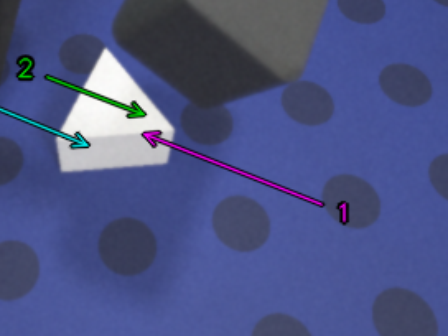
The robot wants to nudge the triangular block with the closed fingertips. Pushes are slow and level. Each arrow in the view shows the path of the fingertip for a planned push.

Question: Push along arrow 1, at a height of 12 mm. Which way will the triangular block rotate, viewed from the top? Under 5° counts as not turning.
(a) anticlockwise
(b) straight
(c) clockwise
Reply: b

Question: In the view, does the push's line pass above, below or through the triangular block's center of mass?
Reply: Through it

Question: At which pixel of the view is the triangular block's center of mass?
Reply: [111, 122]

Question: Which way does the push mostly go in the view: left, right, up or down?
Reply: left
